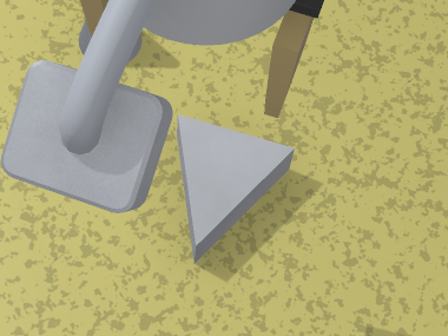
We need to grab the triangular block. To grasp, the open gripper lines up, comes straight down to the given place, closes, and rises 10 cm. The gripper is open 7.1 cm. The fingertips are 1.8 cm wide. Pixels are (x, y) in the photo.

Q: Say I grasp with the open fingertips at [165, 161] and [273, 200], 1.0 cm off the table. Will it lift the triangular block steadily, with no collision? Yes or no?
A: Yes
